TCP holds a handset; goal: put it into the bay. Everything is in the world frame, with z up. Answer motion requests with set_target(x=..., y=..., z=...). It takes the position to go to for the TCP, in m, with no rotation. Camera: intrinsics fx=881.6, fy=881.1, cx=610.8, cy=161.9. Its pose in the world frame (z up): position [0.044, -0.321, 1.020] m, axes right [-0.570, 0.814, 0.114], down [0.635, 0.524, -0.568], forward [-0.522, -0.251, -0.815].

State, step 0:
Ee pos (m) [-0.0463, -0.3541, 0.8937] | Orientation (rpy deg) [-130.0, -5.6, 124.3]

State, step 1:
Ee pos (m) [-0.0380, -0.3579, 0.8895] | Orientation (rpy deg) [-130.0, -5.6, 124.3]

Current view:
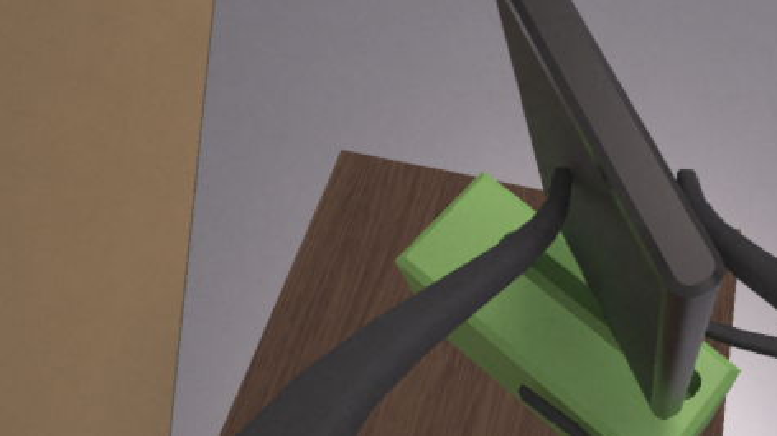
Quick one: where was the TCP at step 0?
[-0.0463, -0.3541, 0.8937]

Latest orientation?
[-130.0, -5.6, 124.3]

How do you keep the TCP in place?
set_target(x=-0.0380, y=-0.3579, z=0.8895)
